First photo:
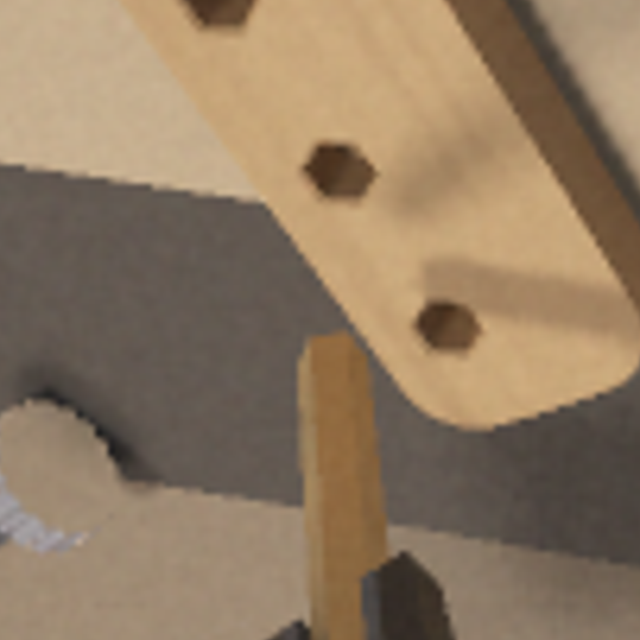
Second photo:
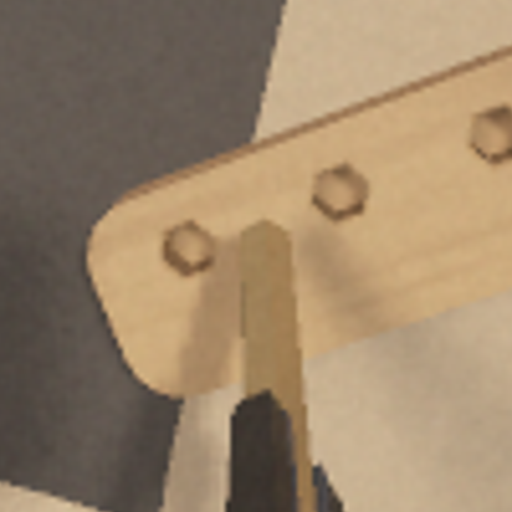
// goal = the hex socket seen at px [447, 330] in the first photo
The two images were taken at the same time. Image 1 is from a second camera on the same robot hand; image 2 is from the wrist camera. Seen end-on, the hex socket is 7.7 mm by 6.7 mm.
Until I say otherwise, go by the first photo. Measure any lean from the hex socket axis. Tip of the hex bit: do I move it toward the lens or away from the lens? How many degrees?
Toward the lens, 14°
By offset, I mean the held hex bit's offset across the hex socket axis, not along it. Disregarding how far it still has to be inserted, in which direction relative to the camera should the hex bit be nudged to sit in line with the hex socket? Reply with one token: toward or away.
away
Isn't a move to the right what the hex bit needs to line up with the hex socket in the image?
Yes
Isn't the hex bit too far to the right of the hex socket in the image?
No
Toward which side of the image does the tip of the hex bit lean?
Left
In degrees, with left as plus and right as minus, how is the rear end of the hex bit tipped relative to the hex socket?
-13°
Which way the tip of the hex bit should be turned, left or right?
It should be turned to the right.
